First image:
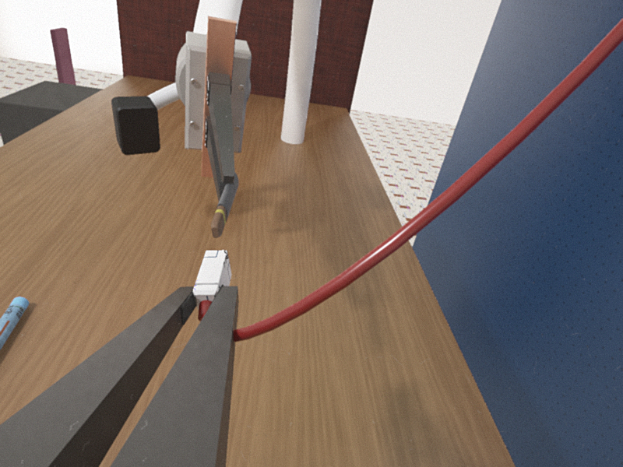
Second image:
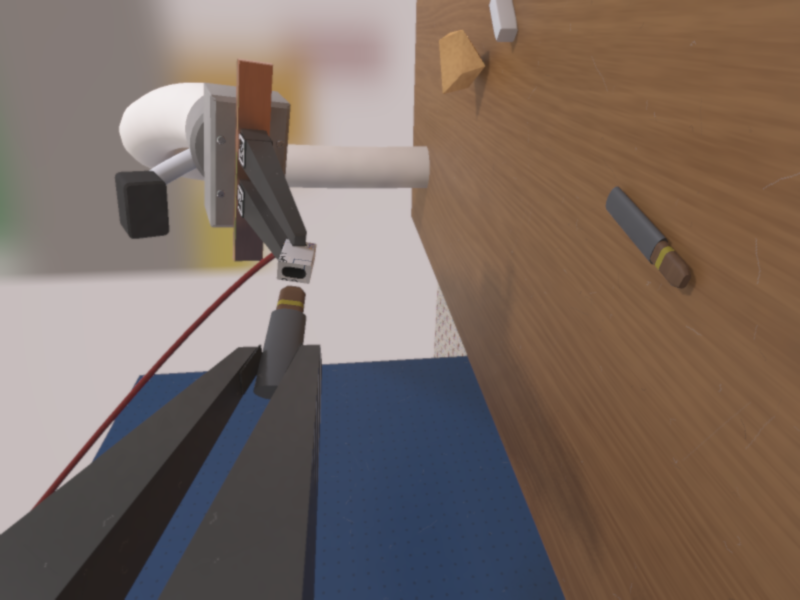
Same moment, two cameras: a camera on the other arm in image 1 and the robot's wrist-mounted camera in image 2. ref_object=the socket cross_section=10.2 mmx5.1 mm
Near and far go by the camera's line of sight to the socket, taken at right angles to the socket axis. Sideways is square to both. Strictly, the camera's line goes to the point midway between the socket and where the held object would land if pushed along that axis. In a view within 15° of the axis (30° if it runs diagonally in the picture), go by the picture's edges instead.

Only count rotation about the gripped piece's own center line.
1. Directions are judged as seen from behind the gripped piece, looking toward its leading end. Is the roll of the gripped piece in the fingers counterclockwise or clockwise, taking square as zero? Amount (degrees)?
14° clockwise

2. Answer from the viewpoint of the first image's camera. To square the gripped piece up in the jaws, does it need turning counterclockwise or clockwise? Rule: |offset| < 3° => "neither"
clockwise

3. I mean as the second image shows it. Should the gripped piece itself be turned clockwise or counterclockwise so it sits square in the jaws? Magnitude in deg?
14° counterclockwise
